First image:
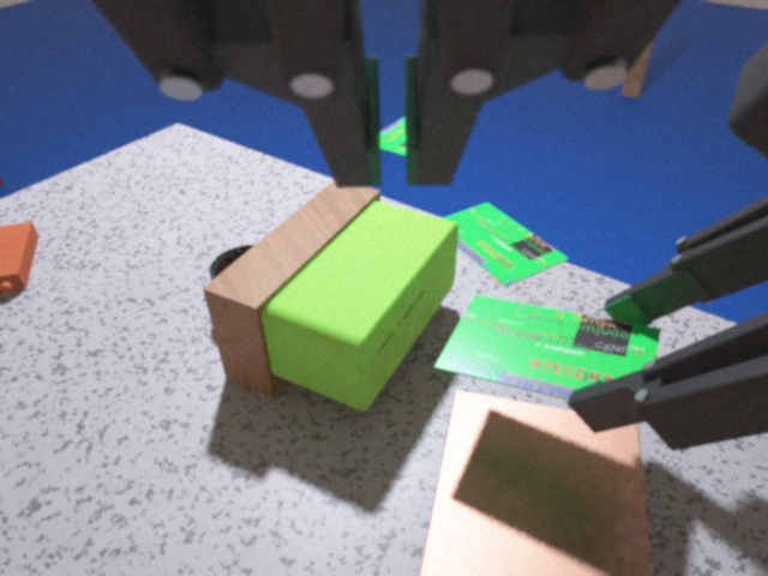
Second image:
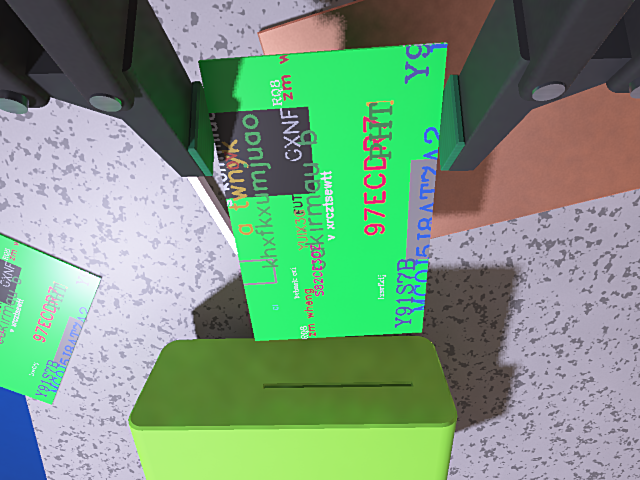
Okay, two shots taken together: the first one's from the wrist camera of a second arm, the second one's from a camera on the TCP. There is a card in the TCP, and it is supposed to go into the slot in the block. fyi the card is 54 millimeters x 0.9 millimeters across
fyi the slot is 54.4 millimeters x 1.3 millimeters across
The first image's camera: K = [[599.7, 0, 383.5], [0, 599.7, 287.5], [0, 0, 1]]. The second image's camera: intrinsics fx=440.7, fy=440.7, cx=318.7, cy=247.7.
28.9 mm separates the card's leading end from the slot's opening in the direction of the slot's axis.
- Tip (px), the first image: (456, 328)
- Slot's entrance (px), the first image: (401, 322)
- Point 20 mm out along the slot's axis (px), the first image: (438, 334)
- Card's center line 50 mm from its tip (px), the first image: (564, 351)
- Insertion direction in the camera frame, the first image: [-0.88, -0.29, 0.37]
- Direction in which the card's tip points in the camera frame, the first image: [-0.89, -0.17, 0.41]
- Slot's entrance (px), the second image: (337, 384)
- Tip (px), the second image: (338, 336)
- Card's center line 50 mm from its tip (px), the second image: (330, 199)
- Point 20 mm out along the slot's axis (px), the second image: (337, 342)
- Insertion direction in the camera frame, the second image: [0.03, 0.89, 0.46]
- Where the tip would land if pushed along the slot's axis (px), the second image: (338, 401)
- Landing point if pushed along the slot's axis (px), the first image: (401, 310)
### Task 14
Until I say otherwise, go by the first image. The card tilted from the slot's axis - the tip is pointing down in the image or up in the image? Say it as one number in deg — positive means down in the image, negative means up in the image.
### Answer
6.4
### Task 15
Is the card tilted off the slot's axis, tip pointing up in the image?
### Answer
No
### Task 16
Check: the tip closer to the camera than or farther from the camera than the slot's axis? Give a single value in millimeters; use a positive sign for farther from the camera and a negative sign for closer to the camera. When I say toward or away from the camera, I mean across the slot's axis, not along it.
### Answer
-5.6
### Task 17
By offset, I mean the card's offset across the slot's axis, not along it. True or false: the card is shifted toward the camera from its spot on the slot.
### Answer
True
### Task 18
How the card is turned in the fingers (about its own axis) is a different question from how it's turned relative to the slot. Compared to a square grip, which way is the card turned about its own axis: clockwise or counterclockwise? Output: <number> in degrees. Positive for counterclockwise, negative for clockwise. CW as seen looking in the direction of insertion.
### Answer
0.7
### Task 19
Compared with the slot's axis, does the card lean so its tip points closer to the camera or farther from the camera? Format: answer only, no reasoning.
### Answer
Farther
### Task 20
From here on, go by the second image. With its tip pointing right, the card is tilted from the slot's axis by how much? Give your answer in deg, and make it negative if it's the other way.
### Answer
2.1
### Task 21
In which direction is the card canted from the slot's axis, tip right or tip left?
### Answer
Right
